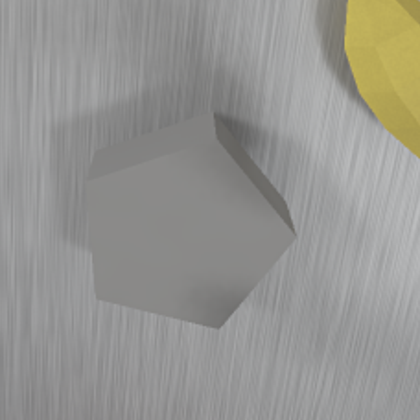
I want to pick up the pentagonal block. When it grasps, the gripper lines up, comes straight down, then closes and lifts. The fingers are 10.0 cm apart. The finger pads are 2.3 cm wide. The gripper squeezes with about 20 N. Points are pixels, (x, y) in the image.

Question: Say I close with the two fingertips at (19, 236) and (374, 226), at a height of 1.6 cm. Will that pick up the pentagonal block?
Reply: Yes.
